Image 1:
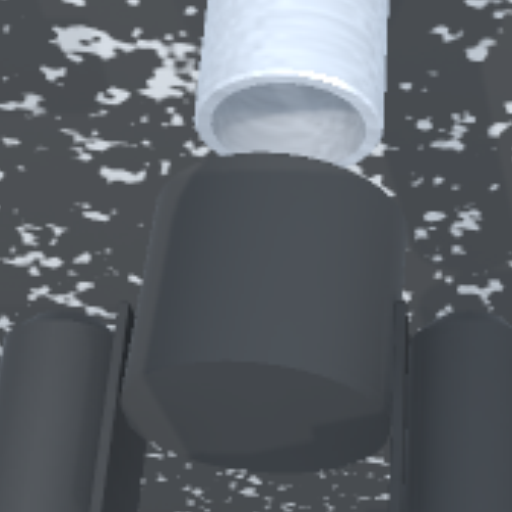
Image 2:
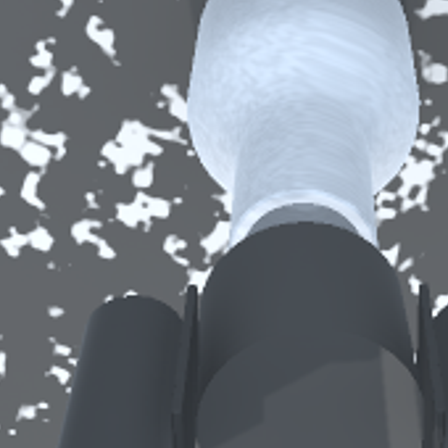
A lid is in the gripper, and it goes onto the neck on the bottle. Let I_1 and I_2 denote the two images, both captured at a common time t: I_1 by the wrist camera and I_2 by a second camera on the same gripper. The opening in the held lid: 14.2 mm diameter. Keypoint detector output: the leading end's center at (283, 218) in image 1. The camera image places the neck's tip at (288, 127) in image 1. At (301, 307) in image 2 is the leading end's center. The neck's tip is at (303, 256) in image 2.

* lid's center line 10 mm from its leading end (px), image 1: (265, 348)
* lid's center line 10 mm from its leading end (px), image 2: (307, 382)
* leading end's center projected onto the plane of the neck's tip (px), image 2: (301, 257)
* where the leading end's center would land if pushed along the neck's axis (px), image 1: (290, 126)

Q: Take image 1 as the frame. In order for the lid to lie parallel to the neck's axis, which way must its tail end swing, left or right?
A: right

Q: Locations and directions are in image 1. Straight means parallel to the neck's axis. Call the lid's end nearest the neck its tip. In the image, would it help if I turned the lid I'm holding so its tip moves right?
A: No
